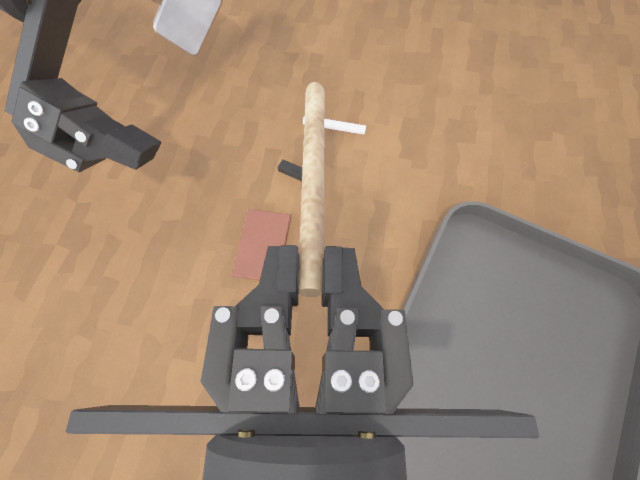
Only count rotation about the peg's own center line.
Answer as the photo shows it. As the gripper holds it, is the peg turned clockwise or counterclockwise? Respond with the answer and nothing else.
counterclockwise
